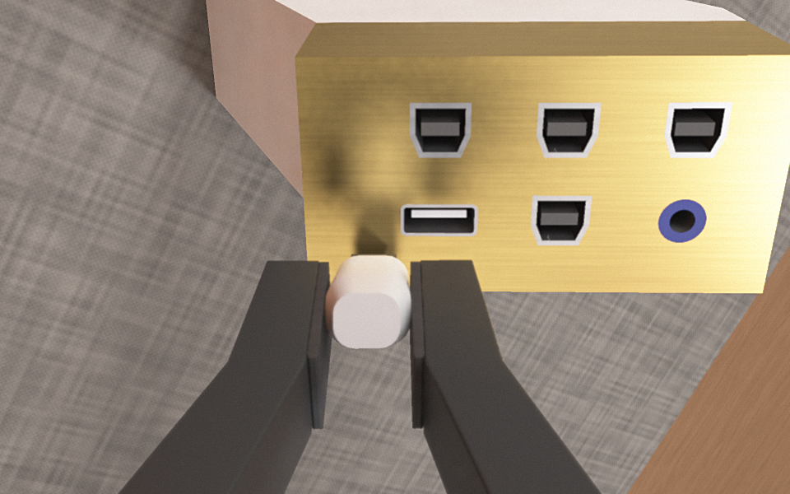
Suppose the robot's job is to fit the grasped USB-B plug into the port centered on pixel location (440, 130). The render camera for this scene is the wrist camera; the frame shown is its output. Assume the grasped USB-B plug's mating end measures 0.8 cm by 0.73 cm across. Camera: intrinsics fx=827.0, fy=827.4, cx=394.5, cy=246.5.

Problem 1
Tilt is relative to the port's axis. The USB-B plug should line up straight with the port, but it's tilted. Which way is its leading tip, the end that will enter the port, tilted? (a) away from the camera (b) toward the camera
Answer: a
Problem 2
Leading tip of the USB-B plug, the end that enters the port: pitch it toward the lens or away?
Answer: Toward the lens
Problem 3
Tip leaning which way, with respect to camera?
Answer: Away from the camera.
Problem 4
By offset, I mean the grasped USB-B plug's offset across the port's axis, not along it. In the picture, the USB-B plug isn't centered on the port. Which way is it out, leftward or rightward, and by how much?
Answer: Leftward, 10.2 mm
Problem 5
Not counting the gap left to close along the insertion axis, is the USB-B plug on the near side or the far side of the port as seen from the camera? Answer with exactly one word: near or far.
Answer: far
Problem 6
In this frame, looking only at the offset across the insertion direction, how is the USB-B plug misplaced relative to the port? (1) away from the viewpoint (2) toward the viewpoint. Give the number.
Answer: 1
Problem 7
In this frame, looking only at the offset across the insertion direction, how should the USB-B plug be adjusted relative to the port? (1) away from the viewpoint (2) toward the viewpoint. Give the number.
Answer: 2
